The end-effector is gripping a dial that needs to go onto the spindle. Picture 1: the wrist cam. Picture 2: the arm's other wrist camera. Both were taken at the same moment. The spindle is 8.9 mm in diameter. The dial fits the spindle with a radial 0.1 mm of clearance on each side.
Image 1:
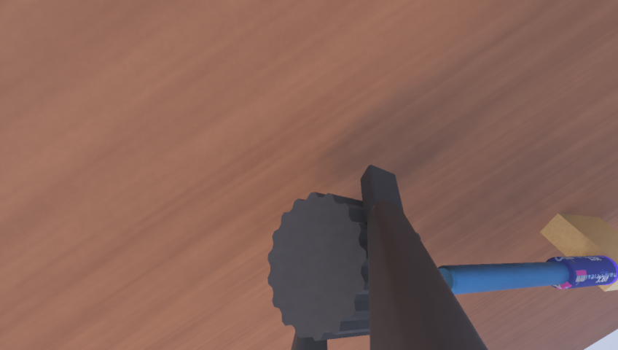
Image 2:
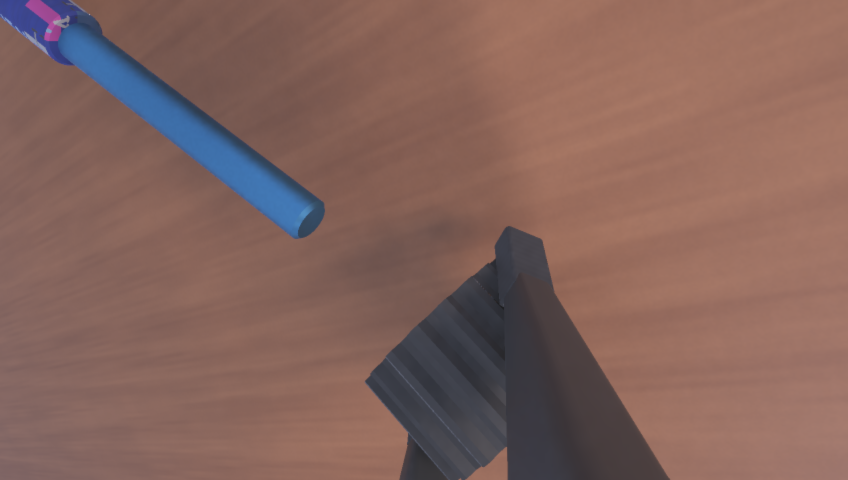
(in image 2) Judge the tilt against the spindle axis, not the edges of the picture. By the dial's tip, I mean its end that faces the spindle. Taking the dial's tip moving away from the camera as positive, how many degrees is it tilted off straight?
-3°
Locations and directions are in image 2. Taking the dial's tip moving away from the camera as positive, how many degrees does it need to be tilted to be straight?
3°
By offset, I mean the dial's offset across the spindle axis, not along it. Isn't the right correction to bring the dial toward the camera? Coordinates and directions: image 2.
Yes
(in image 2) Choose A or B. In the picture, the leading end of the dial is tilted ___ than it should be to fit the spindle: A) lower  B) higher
B
